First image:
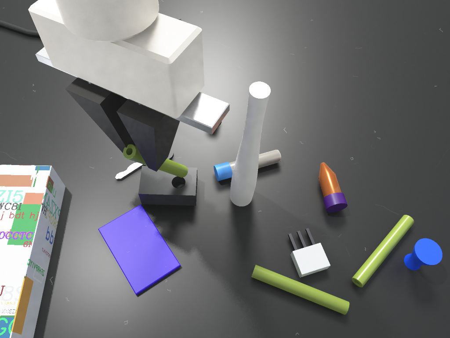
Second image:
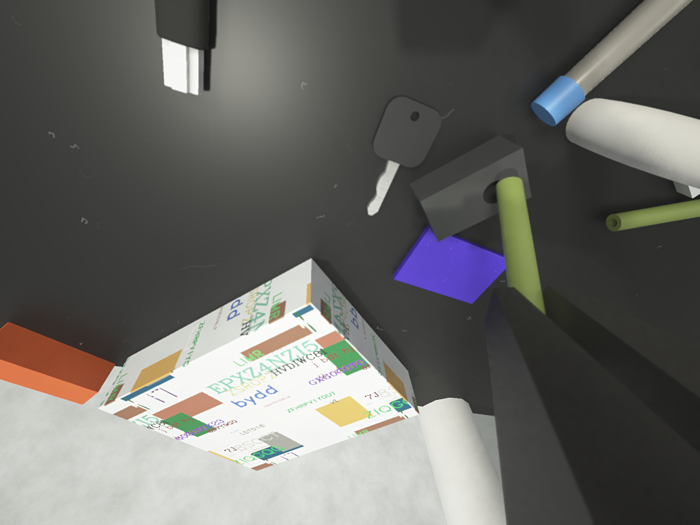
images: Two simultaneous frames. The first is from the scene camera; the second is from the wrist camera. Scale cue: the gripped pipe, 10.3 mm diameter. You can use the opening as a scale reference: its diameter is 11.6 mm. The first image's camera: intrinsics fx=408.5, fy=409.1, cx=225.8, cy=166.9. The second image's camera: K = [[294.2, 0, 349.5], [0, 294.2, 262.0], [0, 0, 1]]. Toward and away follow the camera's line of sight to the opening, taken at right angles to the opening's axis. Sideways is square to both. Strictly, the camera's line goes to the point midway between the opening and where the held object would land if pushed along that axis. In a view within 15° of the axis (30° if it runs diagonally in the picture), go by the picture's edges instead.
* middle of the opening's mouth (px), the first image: (178, 182)
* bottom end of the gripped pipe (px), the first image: (182, 171)
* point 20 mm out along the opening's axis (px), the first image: (177, 170)
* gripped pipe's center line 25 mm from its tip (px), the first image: (167, 165)
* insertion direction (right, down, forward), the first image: [-0.04, 0.49, 0.87]
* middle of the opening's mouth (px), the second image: (495, 192)
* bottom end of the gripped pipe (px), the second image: (508, 185)
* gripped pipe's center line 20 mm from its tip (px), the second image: (514, 224)
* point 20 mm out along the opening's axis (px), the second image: (518, 212)
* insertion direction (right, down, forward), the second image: [-0.09, -0.60, 0.79]
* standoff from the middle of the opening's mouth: 8 mm
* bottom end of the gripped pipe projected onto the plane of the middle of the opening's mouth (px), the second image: (499, 178)
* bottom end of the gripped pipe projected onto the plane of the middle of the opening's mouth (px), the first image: (182, 176)
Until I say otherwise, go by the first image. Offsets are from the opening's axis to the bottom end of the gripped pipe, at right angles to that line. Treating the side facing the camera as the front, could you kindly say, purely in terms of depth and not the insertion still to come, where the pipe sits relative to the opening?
Behind it
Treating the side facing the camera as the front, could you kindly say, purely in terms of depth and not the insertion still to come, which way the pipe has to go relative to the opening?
Toward the front
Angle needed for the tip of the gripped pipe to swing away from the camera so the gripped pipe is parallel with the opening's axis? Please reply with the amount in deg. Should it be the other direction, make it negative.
-15
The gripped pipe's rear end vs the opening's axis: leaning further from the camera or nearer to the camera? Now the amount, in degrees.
nearer, 15°
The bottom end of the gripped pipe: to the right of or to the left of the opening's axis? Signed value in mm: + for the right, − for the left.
4
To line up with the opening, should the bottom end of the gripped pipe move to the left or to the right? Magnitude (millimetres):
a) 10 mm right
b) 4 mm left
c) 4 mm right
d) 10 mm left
b
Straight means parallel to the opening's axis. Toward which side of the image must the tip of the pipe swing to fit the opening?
Left
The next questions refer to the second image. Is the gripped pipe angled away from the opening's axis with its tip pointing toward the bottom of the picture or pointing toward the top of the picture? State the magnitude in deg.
up, 29°
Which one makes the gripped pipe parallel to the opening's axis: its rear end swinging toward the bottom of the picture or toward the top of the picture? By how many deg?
up, 29°
